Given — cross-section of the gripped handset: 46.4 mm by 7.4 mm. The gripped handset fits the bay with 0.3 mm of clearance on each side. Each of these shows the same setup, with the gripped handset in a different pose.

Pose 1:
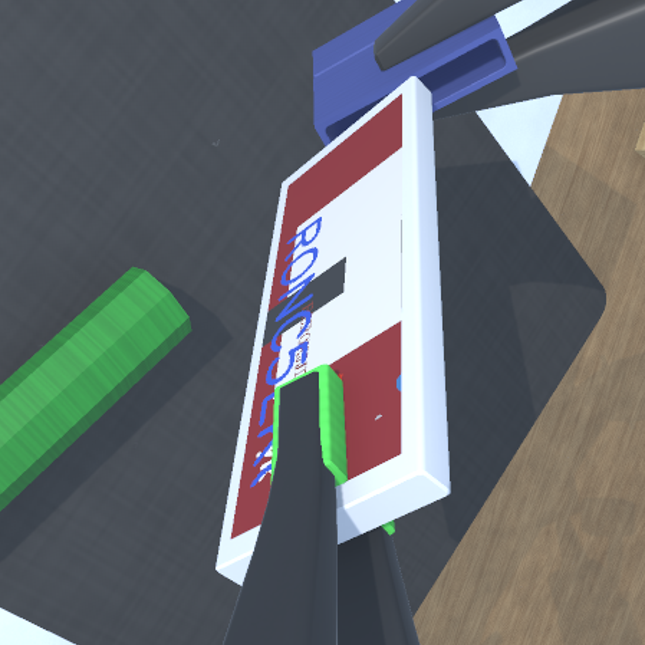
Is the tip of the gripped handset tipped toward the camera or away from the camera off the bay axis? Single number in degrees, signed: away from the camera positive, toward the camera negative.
-4

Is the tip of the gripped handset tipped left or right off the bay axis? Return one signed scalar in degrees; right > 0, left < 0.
5

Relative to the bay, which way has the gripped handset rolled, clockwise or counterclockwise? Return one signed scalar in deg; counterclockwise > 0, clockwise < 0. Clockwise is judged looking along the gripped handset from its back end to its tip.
15

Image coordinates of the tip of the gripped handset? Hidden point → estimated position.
(352, 141)

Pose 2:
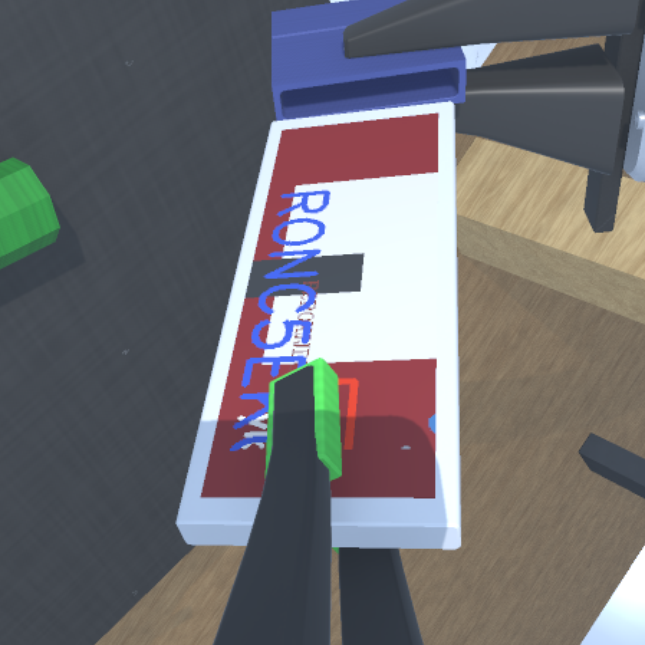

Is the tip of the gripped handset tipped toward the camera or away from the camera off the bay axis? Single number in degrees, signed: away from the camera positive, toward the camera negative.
-4

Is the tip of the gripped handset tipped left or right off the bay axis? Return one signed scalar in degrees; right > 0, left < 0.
9

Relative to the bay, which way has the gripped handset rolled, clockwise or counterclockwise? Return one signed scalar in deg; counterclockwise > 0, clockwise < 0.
3

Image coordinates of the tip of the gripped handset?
(361, 123)

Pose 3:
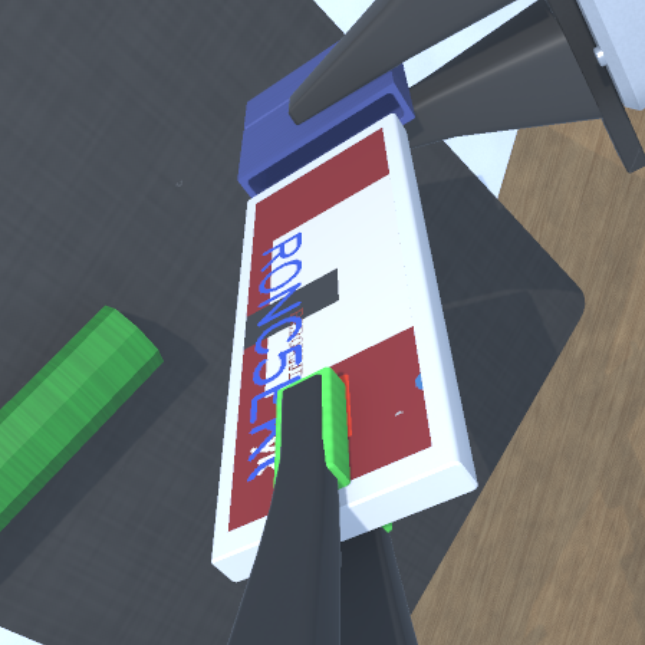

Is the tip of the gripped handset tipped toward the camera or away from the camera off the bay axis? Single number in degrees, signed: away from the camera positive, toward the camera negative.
0

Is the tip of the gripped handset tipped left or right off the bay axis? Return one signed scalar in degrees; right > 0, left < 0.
0

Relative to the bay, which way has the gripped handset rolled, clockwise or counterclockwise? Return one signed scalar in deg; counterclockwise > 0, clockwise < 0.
0

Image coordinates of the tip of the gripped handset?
(324, 168)

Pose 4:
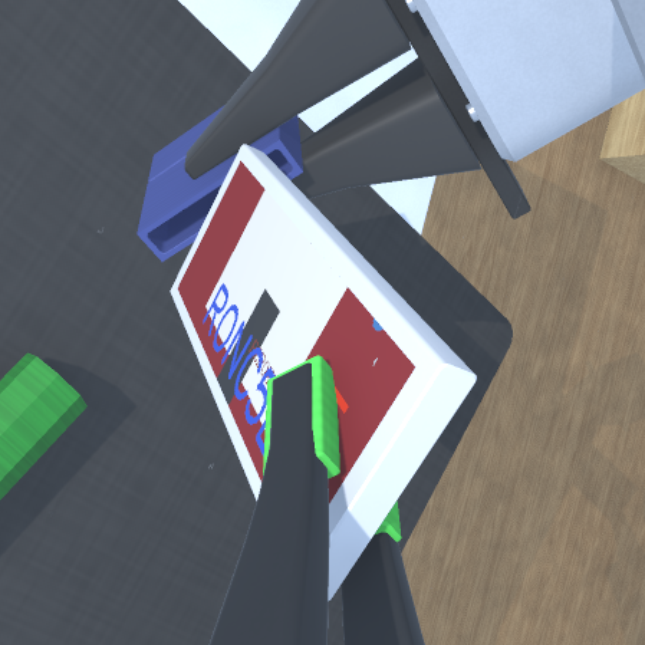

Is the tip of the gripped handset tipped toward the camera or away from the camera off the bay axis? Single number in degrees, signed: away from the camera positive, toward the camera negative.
10

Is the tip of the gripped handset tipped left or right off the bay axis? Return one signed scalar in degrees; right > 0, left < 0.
-14

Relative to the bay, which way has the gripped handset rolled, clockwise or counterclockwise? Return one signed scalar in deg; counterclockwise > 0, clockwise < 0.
26

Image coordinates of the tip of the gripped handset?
(216, 224)

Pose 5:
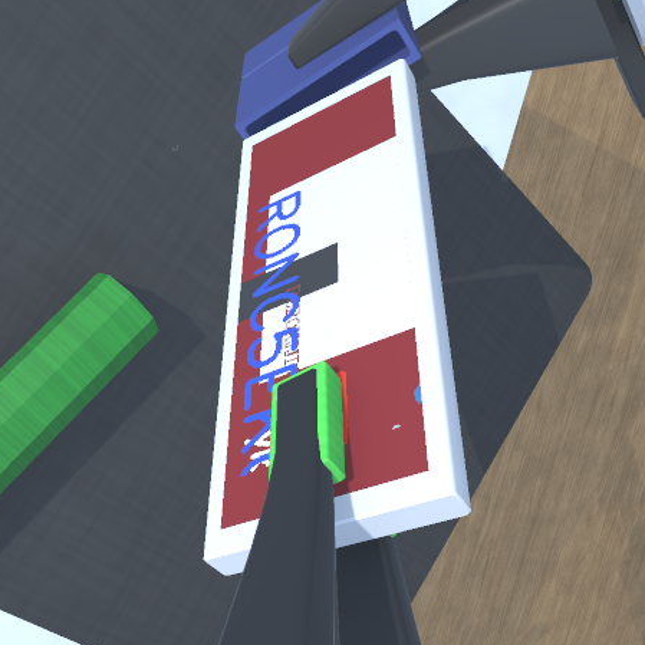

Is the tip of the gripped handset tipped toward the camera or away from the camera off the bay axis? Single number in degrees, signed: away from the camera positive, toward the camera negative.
-9

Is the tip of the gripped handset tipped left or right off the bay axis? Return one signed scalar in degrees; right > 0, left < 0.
1

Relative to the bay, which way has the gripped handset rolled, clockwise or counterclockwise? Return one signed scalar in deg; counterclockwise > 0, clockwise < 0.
-3

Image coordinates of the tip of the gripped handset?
(325, 111)

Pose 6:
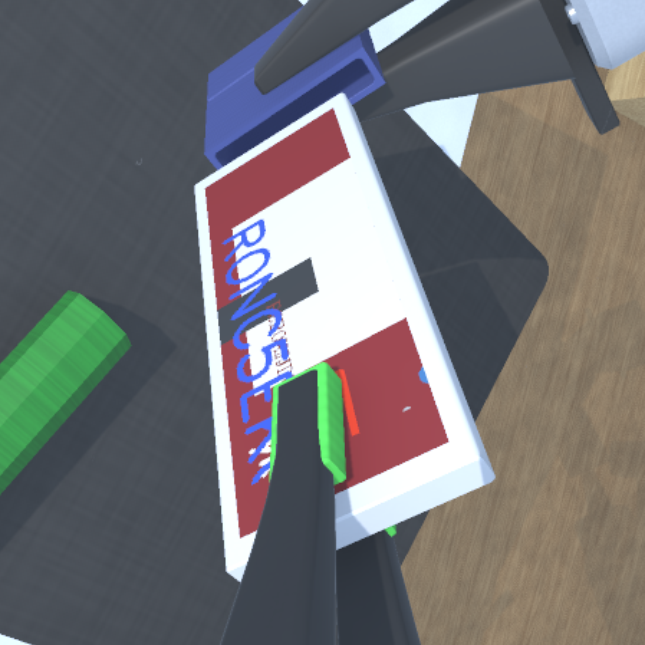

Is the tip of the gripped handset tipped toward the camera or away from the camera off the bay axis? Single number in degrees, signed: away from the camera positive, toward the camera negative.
-2

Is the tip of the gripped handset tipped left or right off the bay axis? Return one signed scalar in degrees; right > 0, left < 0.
-4

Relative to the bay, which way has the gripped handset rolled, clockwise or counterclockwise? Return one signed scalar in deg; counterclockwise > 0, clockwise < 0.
-3

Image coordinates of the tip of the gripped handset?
(272, 149)

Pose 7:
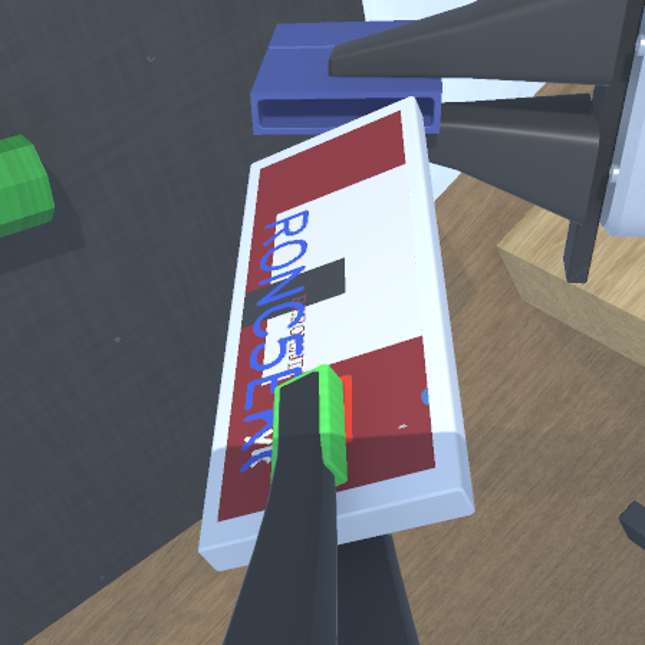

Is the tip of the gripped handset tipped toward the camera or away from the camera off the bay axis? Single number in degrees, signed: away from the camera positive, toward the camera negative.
-3

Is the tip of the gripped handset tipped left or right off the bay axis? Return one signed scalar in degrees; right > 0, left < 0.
-5

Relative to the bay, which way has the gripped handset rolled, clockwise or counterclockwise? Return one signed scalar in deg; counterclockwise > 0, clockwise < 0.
23

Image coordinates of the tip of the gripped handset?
(334, 142)

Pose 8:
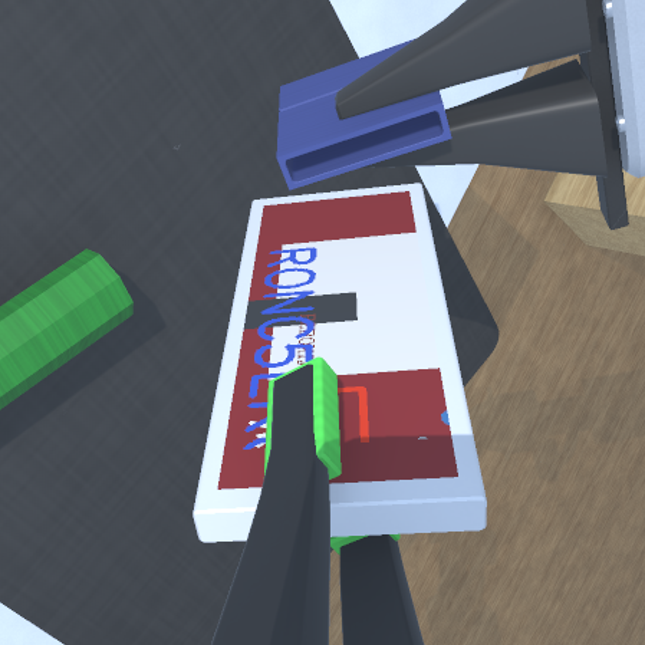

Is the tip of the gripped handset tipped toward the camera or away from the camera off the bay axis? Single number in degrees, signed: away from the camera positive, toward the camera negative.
6

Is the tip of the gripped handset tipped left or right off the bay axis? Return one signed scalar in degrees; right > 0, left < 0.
1

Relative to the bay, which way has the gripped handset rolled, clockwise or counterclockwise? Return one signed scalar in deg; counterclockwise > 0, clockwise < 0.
-12

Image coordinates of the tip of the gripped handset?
(336, 203)
